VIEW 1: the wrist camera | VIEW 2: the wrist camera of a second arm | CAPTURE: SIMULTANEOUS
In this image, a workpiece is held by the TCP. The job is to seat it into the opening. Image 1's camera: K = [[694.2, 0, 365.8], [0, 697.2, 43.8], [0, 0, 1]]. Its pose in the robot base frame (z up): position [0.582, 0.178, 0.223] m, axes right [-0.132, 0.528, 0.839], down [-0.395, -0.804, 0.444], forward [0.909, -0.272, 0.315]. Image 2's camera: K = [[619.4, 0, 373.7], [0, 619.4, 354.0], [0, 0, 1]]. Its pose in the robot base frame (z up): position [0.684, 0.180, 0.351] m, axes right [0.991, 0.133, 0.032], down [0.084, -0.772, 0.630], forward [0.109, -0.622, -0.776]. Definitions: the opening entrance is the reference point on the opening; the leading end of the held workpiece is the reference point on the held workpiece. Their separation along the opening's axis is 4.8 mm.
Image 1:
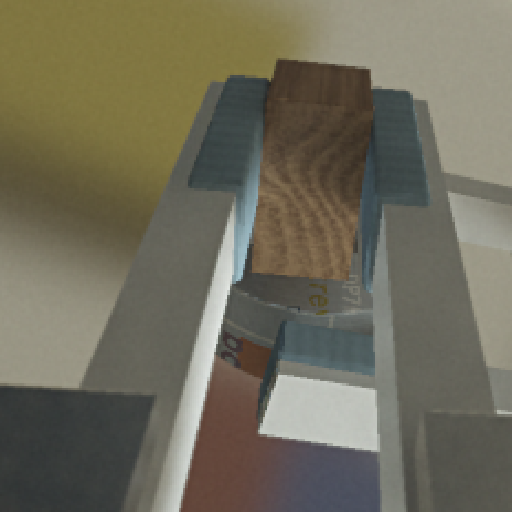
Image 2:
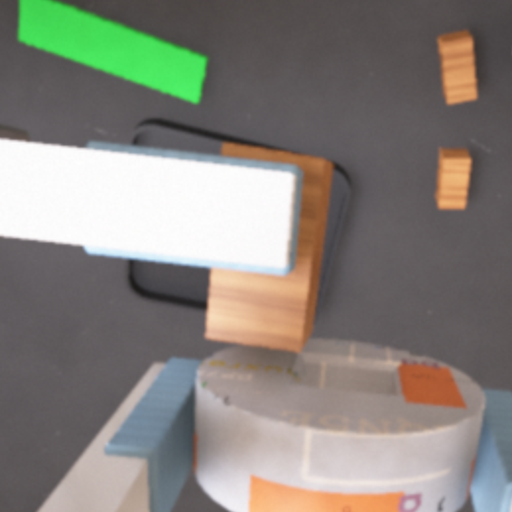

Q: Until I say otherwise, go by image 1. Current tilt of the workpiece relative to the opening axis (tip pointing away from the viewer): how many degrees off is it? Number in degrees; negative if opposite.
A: -2
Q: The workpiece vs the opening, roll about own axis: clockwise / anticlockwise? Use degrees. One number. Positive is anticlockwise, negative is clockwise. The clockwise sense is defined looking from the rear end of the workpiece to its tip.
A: -3
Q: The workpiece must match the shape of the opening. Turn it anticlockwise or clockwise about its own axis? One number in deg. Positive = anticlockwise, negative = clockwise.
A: 3
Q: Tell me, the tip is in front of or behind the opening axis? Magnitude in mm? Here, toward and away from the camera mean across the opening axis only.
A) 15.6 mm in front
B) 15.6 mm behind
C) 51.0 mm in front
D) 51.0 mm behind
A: A
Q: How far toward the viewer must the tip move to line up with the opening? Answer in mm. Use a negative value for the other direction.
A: -15.6
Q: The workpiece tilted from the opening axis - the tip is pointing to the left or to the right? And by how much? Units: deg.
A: right, 2°
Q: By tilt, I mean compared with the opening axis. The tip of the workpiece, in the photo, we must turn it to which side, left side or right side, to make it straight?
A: left
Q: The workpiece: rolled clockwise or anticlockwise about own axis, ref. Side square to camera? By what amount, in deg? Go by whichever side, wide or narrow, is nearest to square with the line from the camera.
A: anticlockwise, 1°
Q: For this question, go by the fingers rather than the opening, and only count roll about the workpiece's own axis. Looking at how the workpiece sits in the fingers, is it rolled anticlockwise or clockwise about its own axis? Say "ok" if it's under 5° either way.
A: ok
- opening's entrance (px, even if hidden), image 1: (304, 214)
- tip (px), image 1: (302, 247)
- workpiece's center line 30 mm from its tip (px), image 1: (322, 82)
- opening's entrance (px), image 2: (349, 372)
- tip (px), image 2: (262, 335)
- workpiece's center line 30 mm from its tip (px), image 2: (282, 155)
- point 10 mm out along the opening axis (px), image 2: (355, 316)
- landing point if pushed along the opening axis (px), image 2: (260, 362)
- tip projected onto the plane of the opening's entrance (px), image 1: (299, 269)
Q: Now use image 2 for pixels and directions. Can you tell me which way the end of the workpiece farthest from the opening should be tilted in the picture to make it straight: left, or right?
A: Left
